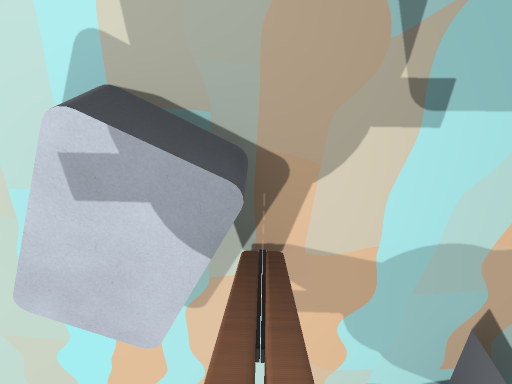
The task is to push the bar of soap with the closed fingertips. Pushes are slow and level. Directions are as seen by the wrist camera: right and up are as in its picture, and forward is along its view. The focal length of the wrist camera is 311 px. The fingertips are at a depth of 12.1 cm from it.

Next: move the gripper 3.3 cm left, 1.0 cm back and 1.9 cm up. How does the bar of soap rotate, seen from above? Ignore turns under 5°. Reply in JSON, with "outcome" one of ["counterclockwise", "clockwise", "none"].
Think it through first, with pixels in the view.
The push goes from (262, 257) to (169, 208).
In the view, it goes mostly left.
The center of mass is at (129, 232). Projected to the push's height, it's at (137, 219).
The push's line passes above the center of mass.
Pushing left, above the center of mass, turns it counterclockwise.
Answer: {"outcome": "counterclockwise"}

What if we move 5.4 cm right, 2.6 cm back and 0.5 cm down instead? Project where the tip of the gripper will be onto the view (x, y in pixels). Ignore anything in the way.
(442, 289)
